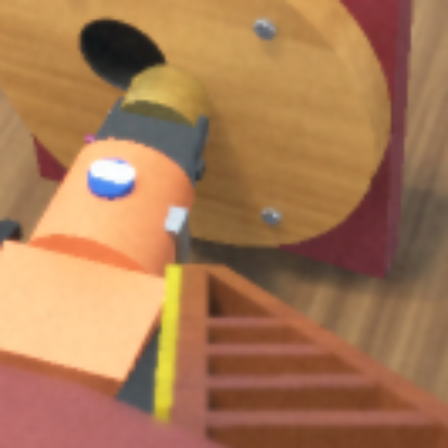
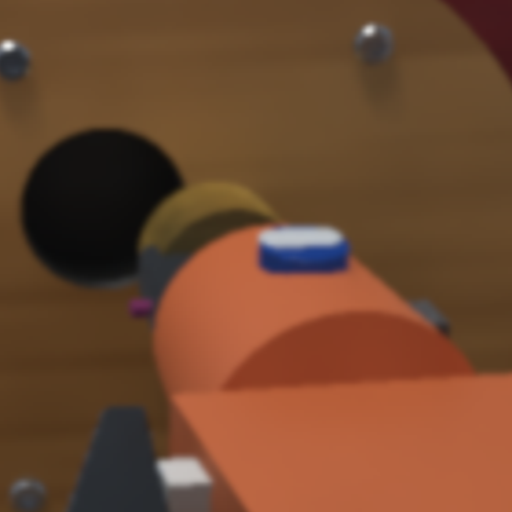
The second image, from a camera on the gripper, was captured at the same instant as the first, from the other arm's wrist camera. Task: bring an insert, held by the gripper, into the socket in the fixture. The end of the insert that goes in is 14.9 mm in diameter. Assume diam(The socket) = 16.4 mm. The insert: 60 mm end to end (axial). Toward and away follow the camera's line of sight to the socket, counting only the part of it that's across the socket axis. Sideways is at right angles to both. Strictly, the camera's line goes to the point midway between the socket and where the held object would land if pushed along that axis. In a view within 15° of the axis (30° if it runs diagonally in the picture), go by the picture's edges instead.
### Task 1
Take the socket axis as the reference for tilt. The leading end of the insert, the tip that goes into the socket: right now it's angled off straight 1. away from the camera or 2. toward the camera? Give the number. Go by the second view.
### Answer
2
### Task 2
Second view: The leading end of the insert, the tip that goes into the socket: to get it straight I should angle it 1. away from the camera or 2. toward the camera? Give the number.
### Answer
1
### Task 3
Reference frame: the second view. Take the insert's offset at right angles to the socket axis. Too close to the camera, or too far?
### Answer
Too far.
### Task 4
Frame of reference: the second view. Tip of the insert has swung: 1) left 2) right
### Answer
1
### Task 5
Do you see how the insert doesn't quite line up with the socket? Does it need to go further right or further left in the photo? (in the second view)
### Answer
It needs to go further left.
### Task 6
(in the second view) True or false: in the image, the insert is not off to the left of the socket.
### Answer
True
